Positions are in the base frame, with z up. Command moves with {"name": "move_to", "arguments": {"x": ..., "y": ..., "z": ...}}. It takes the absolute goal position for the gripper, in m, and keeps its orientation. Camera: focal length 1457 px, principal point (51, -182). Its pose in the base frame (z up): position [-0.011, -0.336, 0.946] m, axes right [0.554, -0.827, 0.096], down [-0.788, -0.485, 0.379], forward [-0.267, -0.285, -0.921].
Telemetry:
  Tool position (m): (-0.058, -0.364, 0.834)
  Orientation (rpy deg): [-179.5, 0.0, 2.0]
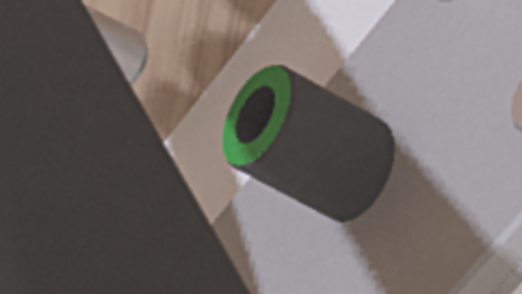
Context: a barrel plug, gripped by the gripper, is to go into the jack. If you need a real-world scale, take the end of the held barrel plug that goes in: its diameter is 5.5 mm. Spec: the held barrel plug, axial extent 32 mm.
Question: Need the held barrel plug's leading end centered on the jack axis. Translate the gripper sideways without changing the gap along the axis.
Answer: {"name": "move_to", "arguments": {"x": -0.058, "y": -0.364, "z": 0.831}}
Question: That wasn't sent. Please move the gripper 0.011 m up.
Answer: {"name": "move_to", "arguments": {"x": -0.058, "y": -0.364, "z": 0.845}}
